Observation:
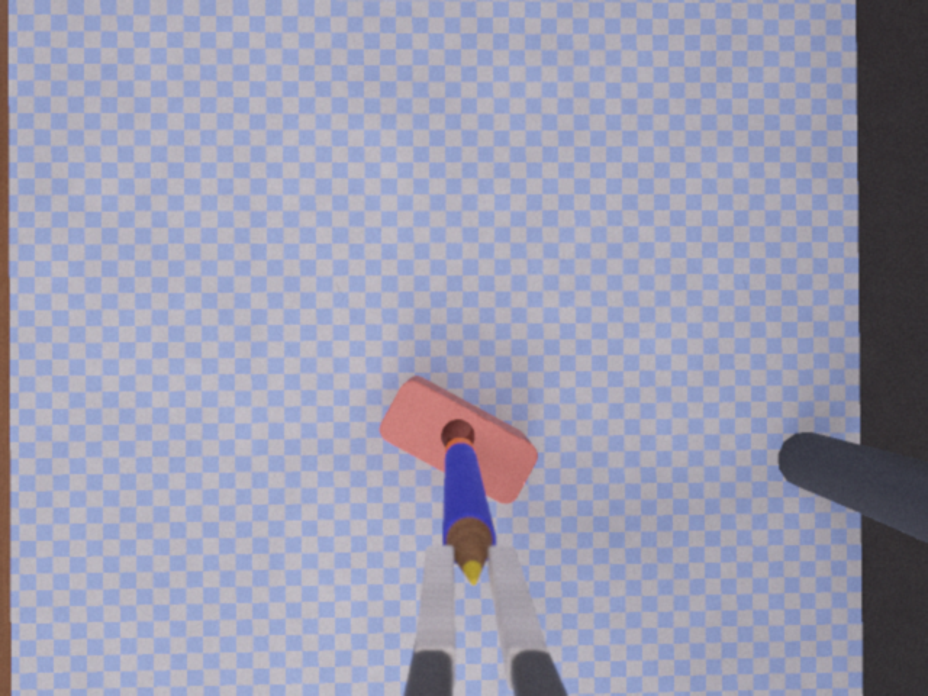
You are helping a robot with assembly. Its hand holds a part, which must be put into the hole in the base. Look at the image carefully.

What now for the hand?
It's lined up and straight, so slide it straight in.
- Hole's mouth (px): (458, 436)
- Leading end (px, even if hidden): (460, 452)
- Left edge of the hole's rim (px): (440, 436)
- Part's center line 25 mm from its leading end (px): (461, 465)
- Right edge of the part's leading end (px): (473, 452)
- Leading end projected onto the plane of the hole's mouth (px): (458, 434)
